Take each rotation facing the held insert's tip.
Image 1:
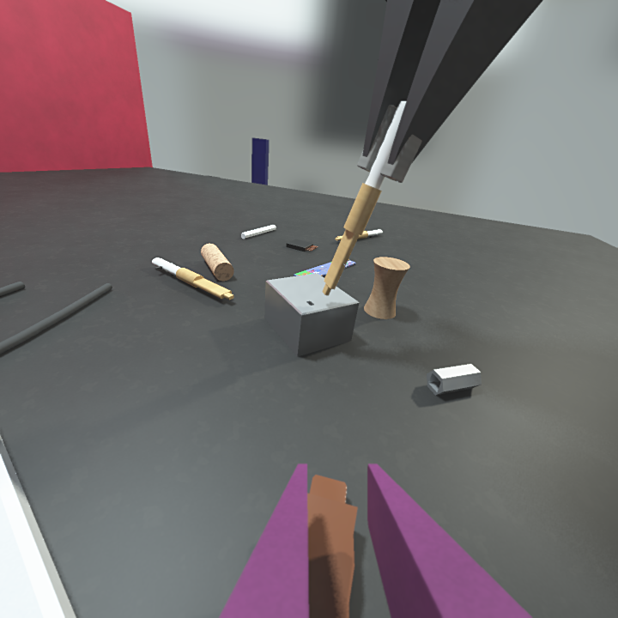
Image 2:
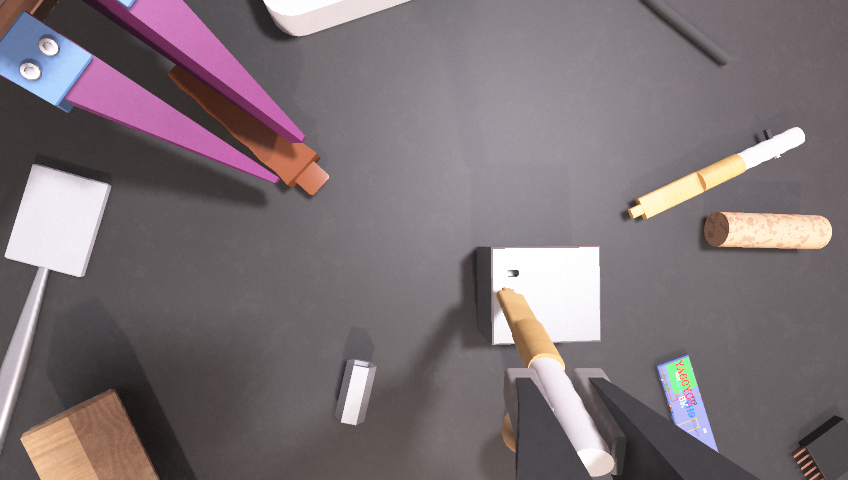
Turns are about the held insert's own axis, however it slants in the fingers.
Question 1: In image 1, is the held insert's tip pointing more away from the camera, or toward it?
Away
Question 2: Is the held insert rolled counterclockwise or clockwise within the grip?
Counterclockwise
